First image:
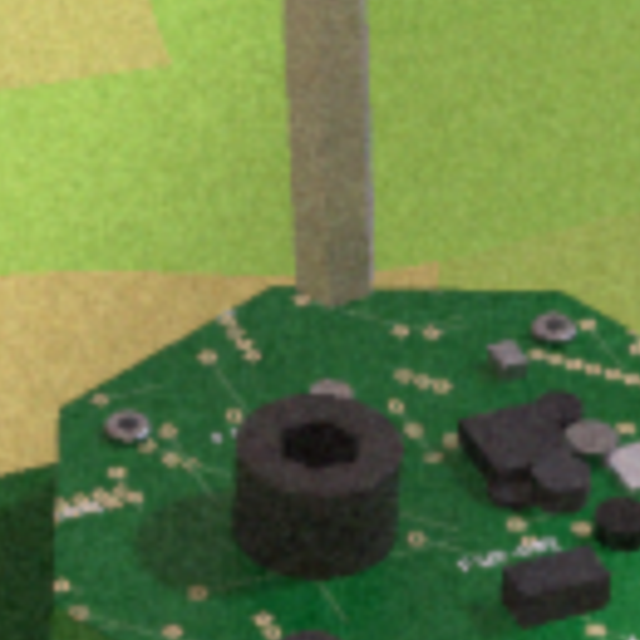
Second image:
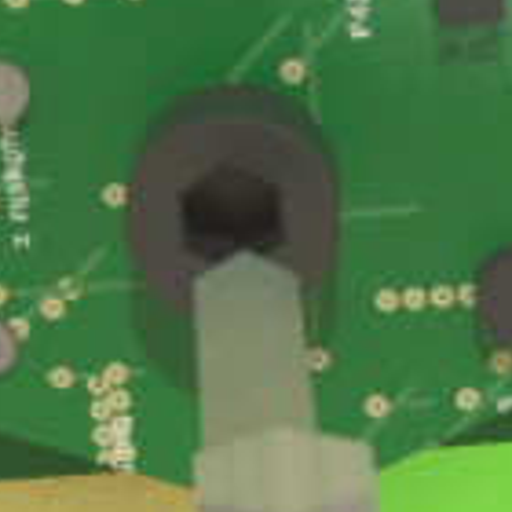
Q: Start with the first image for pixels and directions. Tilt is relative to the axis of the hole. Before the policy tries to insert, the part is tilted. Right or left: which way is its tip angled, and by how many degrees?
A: Right, 4 degrees
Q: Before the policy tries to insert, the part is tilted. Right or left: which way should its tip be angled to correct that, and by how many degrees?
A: Left, 4 degrees
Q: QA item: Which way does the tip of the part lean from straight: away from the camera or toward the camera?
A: The tip leans 5° away from the camera.
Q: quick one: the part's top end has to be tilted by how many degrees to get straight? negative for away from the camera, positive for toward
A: -5°
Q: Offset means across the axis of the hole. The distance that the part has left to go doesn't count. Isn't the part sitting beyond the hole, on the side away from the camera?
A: No
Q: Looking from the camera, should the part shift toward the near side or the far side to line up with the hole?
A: Far side
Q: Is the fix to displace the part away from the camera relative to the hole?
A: Yes
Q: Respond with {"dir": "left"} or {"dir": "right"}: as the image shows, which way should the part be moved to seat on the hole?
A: {"dir": "left"}
